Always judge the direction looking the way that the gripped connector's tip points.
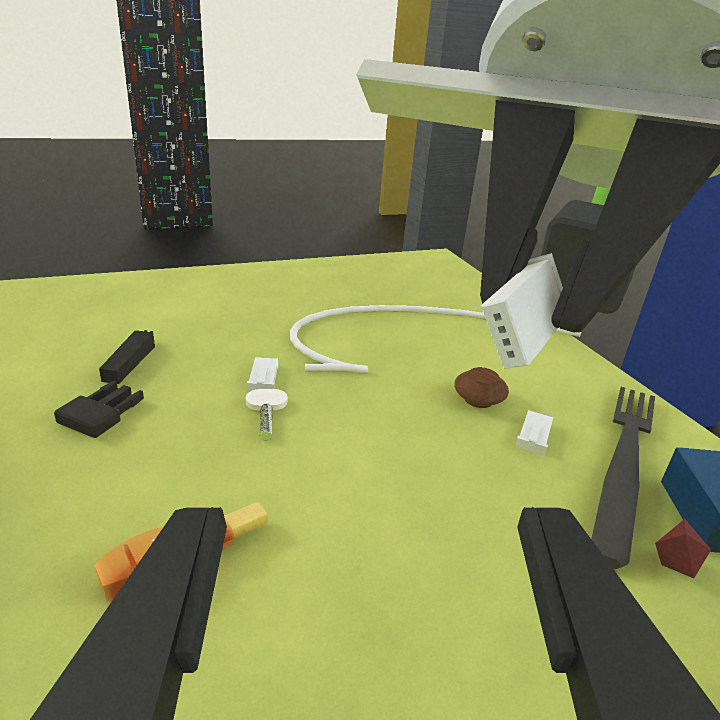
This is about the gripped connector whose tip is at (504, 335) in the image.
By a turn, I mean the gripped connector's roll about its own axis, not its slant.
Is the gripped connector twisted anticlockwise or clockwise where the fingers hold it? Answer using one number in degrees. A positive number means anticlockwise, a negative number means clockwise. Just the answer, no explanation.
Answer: -31

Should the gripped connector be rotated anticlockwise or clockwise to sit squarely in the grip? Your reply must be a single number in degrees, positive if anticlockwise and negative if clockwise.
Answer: 31

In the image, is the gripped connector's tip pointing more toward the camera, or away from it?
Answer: toward
